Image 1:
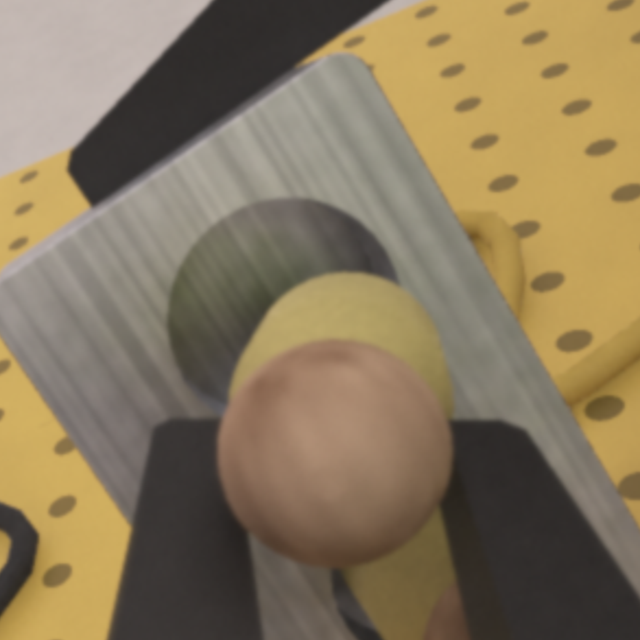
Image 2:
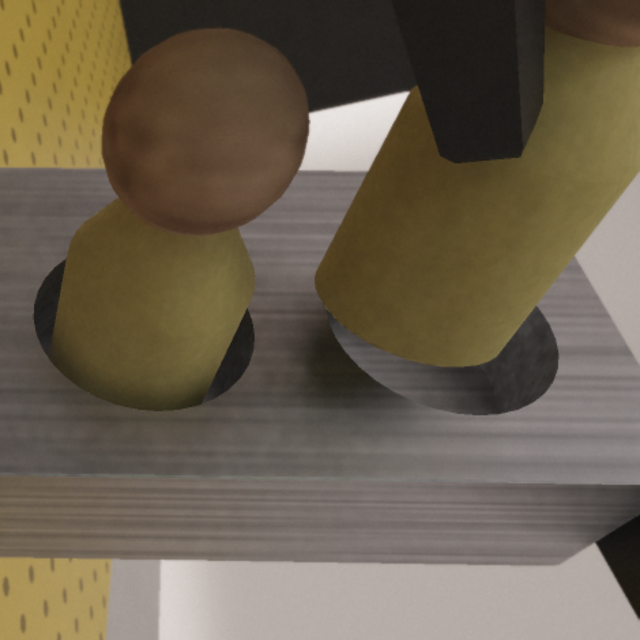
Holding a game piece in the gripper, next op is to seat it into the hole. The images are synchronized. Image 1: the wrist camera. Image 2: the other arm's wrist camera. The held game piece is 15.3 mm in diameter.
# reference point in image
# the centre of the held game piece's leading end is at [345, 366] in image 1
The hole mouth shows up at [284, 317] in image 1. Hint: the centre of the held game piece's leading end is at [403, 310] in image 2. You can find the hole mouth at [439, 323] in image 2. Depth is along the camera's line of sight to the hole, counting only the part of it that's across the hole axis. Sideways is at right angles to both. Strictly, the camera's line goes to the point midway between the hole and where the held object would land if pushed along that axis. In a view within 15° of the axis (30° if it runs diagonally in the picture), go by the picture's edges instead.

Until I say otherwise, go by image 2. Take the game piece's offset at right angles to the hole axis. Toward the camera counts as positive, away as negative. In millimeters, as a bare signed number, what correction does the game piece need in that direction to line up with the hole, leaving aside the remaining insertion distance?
-5
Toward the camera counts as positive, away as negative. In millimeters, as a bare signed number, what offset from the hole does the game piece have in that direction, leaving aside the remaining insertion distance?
5
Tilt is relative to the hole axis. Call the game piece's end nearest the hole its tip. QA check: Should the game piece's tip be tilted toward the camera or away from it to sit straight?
The tip should be tilted 12.9° away from the camera.
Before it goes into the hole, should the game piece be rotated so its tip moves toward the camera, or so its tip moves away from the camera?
It should be rotated so its tip moves away from the camera.
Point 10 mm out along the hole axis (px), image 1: [306, 333]
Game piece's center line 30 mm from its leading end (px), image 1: [332, 456]
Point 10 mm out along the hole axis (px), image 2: [502, 243]
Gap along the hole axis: 4 mm
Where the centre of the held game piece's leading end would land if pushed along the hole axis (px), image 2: [383, 337]
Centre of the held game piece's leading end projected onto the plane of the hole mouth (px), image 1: [336, 359]
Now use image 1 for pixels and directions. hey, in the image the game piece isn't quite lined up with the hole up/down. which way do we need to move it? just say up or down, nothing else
up
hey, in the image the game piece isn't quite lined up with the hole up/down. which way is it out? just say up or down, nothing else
down
